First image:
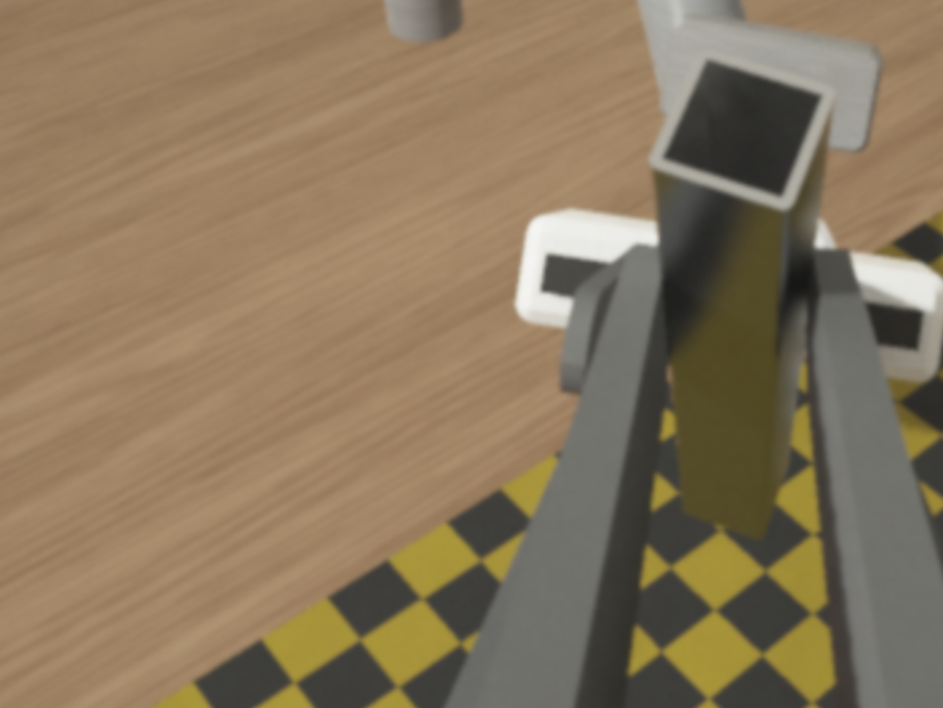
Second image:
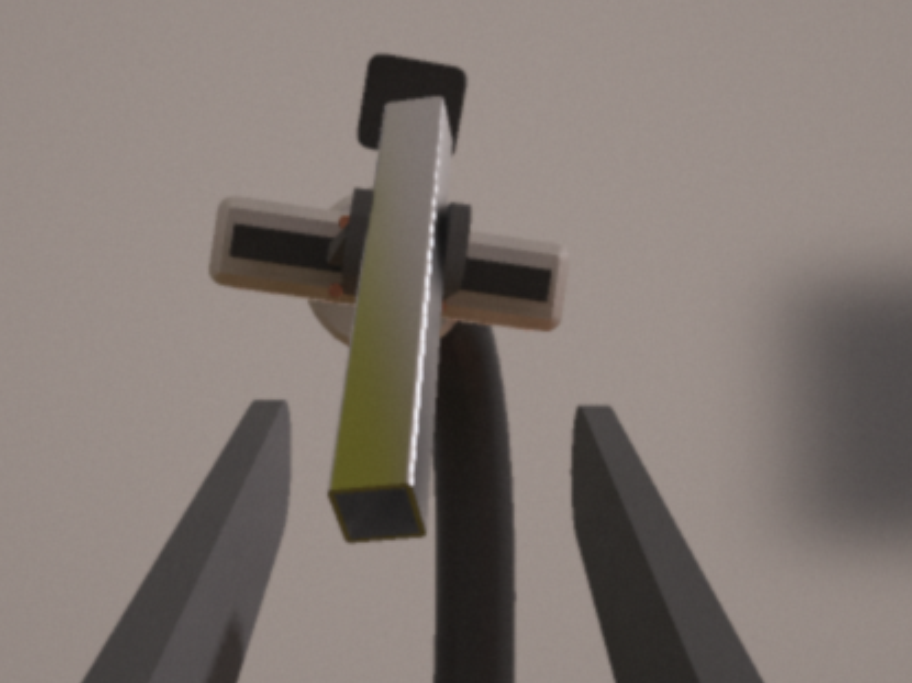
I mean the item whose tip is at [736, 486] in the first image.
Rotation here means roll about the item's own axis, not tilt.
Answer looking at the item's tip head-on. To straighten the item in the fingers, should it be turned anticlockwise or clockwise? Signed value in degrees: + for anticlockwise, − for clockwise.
-19

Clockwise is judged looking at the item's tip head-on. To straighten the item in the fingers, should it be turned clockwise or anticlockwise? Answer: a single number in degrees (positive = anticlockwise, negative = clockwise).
-19
